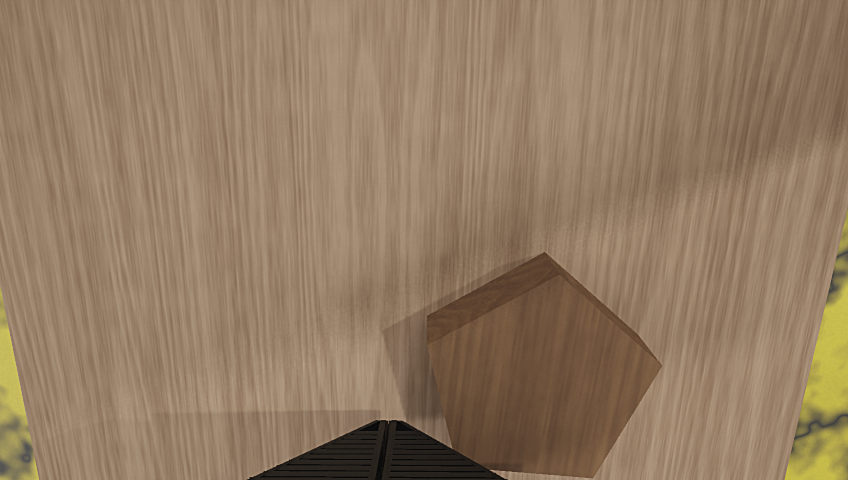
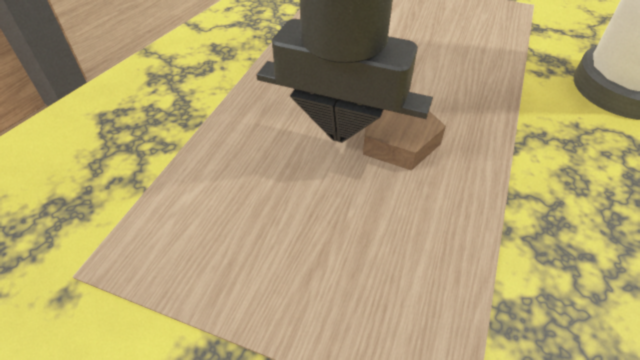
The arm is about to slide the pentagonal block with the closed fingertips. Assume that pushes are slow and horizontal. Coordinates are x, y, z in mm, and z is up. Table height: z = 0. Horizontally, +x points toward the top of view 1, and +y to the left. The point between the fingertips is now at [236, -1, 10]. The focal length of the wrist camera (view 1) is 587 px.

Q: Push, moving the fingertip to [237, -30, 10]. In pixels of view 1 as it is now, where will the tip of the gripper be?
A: [486, 436]

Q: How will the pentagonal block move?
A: It slides, and turns counterclockwise by about 20° (seen from above).

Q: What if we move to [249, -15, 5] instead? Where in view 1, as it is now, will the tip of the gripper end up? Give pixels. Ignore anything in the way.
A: [434, 390]
